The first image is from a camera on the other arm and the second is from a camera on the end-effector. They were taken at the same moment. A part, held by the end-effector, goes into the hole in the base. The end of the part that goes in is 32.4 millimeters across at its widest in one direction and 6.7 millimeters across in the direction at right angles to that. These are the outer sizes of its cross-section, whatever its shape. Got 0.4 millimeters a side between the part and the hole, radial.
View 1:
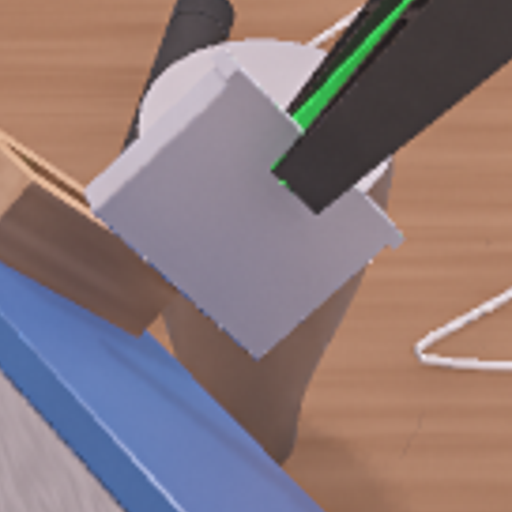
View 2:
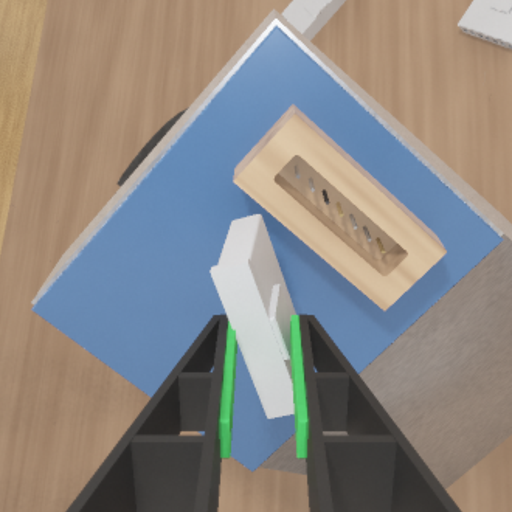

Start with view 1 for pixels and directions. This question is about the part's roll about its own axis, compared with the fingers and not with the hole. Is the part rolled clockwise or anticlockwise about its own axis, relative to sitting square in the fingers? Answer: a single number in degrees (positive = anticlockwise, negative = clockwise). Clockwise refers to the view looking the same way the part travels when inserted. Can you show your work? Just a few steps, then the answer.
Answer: Across its leading end, its midline runs from [86, 201] to [251, 349]
Square in the fingers, that would run from [82, 188] to [258, 365]
So it's rolled about 18° anticlockwise
=> +18

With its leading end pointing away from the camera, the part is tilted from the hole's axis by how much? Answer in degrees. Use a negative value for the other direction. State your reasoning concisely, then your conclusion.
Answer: If it were straight, the part would be seen about 85° from end-on
It's seen about 81° from end-on
Its tail end leans 85 - 81 = 4° nearer to the camera, so its leading end points further from the camera
=> +4

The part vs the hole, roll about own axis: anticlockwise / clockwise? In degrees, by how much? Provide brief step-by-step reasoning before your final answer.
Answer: Across its leading end, its midline runs from [86, 201] to [251, 349]
Matched to the hole, that would run from [111, 242] to [224, 310]
So it's rolled about 30° clockwise
=> clockwise, 30°

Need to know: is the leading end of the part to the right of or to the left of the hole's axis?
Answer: right

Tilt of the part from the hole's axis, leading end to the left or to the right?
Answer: left

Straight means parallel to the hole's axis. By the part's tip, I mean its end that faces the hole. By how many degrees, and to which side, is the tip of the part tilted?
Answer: 6° to the left

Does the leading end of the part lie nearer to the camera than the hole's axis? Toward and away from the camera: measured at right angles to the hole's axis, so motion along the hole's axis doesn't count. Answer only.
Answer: yes

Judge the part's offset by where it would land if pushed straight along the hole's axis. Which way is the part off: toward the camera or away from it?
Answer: Toward the camera, 12.7 mm.
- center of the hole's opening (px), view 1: [75, 193]
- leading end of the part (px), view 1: [171, 278]
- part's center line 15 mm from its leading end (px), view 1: [259, 198]
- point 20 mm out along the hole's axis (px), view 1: [174, 80]
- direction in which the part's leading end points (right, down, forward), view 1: [-0.72, 0.66, 0.21]
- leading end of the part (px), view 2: [269, 282]
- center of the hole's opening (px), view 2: [342, 217]
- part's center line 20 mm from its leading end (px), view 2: [260, 331]
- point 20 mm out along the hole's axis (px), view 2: [352, 251]
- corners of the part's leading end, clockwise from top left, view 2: [230, 220], [261, 212], [305, 341], [277, 347]
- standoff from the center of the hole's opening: 1.2 mm
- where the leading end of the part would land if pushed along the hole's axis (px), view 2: [269, 280]
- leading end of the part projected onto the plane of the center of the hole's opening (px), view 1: [165, 285]

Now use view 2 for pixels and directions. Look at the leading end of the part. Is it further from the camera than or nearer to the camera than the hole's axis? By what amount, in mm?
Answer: further, 11.9 mm

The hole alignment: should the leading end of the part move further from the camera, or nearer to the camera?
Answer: nearer

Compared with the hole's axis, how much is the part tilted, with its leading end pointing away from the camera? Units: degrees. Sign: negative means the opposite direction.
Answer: -4

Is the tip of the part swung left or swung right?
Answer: It's swung right.

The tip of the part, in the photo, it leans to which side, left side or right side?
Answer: right
